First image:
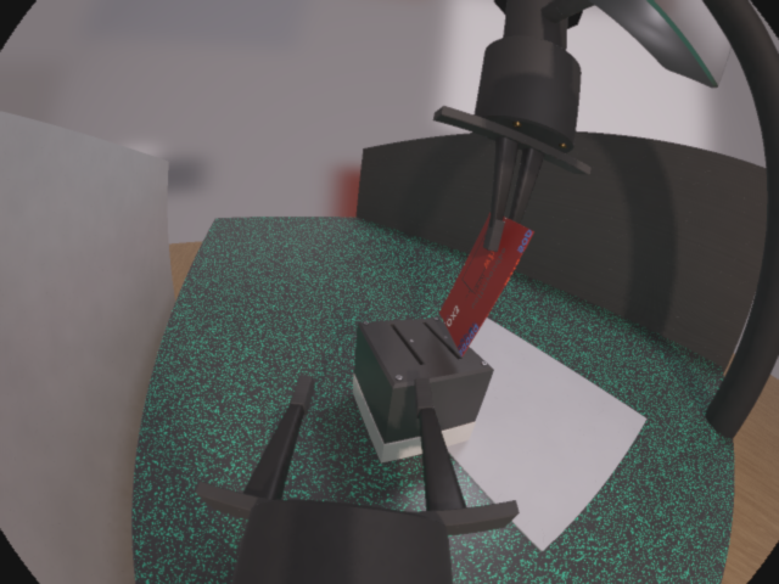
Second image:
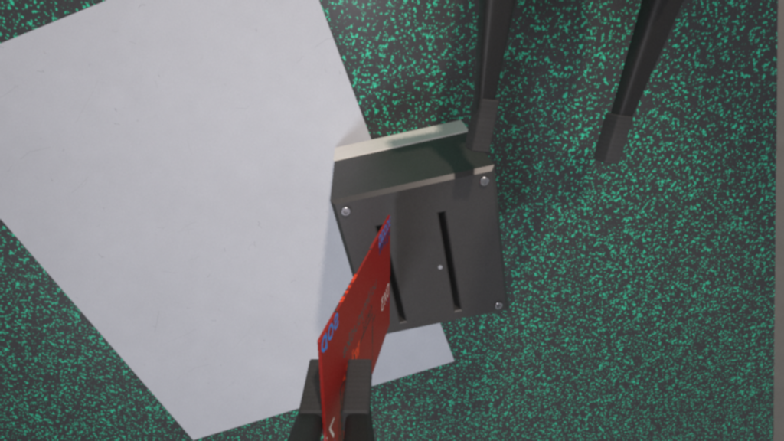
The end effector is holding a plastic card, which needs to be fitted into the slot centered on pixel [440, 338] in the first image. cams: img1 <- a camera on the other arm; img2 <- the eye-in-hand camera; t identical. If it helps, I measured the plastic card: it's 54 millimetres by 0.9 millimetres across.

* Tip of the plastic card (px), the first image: [449, 332]
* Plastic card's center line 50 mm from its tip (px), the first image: [484, 269]
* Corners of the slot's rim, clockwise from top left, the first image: [422, 321], [425, 321], [461, 358], [458, 358]
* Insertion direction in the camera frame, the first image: [-0.11, 0.94, 0.33]
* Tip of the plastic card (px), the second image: [389, 272]
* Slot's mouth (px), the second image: [392, 277]
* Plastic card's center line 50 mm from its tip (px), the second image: [359, 342]
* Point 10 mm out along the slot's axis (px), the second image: [393, 289]
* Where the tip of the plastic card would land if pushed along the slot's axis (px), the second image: [387, 259]
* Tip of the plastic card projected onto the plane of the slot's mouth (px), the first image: [446, 344]
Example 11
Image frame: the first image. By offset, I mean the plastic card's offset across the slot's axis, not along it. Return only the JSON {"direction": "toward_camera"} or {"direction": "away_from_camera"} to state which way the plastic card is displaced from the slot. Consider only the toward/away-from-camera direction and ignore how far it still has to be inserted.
{"direction": "toward_camera"}
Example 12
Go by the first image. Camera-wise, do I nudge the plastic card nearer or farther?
farther
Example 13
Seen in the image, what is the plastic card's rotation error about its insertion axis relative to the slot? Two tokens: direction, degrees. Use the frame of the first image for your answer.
clockwise 12
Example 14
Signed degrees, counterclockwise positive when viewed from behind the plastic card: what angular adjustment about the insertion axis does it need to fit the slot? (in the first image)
+12
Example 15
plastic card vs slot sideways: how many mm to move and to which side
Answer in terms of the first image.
5.8 mm, left
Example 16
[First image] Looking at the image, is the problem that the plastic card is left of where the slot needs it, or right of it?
It's right of it.
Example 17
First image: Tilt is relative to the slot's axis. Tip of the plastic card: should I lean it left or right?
Right.
